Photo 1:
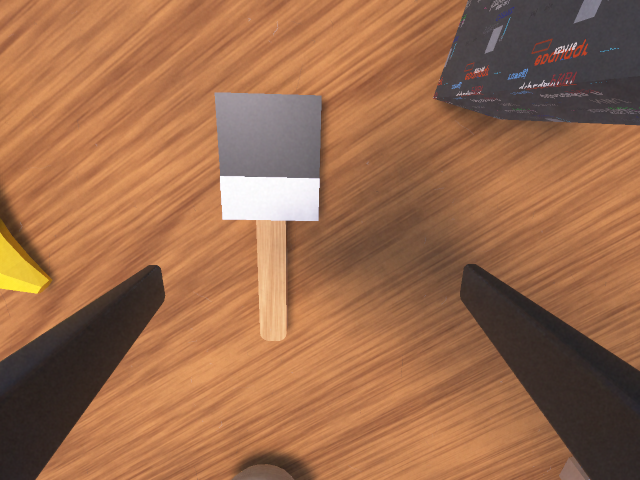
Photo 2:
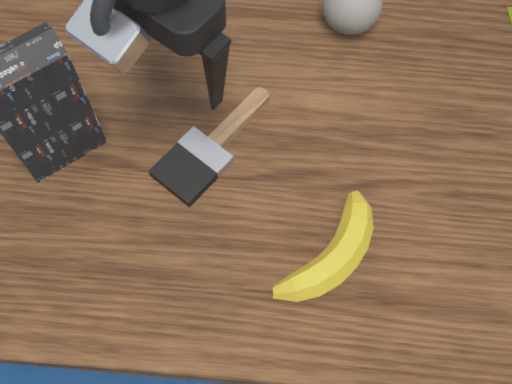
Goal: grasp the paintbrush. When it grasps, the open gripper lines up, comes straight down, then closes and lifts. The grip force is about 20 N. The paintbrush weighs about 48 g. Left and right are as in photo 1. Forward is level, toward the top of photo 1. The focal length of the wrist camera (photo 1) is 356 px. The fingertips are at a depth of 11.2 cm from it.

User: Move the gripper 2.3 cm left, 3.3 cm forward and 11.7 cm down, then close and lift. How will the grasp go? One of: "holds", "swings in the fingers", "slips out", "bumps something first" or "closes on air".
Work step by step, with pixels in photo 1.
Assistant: Open fingertips: [194, 143] and [354, 143]
Their height above the table: 0.3 cm
Way in: clear.
The fingers overlap it by 0.9 cm from their tips.
Width at the pads: 5.7 cm
Once gripped, the pads press on it head-on.
Weight: about 48 g
Center of mass: [271, 203], 3.5 cm horizontally from the middle of where it's gripped
The pads can hold that.
Answer: holds
